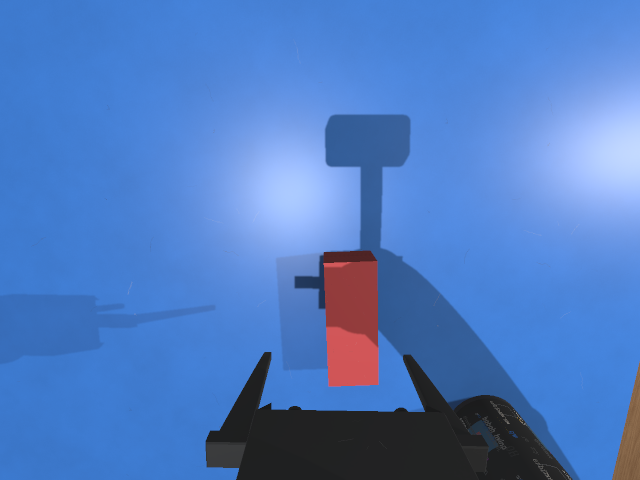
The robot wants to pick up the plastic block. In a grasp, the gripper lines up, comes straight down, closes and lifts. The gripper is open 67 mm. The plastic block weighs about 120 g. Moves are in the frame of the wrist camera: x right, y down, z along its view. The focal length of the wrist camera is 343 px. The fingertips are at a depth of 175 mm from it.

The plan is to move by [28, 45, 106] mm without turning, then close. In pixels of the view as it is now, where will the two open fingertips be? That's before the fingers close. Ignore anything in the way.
[324, 366] and [405, 368]

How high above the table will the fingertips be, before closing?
21 mm

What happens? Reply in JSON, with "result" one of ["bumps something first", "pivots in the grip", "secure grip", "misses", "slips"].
{"result": "secure grip"}

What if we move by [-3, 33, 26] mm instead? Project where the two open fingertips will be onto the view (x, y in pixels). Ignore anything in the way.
[273, 396] and [387, 398]

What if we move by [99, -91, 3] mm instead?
[463, 178] and [592, 180]
